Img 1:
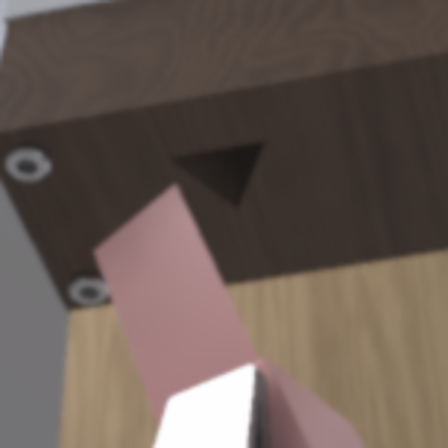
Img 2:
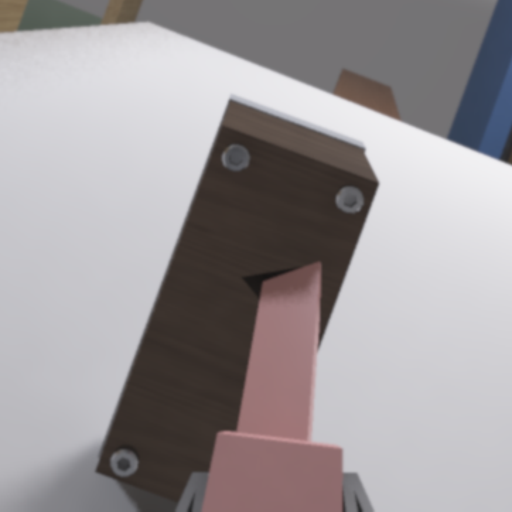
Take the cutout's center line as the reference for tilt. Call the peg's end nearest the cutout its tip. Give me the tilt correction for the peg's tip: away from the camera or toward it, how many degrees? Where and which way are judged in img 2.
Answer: Away from the camera, 20°
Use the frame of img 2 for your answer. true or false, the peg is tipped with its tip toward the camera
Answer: true
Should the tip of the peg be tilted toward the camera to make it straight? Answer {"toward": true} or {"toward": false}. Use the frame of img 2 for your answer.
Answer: {"toward": false}
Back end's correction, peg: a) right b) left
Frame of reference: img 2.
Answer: a
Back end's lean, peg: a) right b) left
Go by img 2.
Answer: b
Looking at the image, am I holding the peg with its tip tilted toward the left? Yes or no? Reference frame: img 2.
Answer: No
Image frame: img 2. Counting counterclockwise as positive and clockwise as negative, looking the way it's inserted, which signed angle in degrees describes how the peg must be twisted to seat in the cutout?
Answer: -20°
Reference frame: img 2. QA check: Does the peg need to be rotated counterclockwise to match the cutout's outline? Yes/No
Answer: No
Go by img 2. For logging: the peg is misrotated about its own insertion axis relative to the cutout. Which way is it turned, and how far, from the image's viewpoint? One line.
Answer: counterclockwise 20 degrees
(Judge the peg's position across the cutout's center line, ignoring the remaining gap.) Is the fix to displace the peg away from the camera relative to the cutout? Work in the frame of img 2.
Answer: Yes
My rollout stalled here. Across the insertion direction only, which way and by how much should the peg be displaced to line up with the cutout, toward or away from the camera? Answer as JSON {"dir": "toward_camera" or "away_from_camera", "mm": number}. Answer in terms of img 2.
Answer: {"dir": "away_from_camera", "mm": 7.1}
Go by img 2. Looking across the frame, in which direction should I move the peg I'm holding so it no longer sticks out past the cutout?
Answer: To the left.
